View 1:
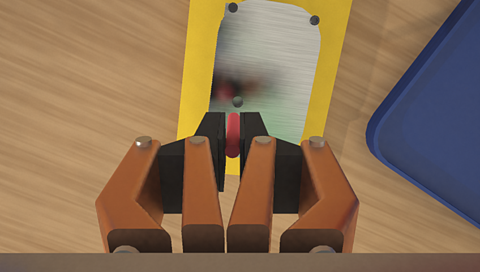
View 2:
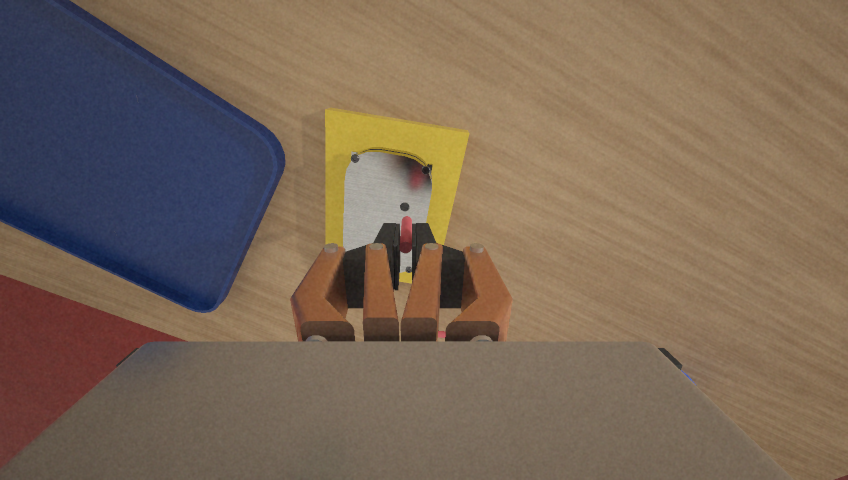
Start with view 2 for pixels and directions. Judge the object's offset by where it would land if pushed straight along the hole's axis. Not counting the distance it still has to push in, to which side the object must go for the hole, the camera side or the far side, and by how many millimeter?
To the far side, 3 mm.

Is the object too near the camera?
Yes

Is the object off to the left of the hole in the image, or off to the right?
It's off to the right.

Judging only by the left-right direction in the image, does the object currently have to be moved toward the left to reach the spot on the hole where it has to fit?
Yes

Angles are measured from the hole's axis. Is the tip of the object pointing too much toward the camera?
No

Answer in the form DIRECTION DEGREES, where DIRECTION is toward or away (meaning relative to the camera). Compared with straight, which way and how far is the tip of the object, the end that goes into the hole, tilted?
away 7

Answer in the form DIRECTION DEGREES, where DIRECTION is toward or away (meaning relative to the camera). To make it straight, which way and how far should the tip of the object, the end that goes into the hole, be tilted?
toward 7

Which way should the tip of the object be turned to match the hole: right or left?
Right

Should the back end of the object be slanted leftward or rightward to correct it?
It should be slanted leftward.
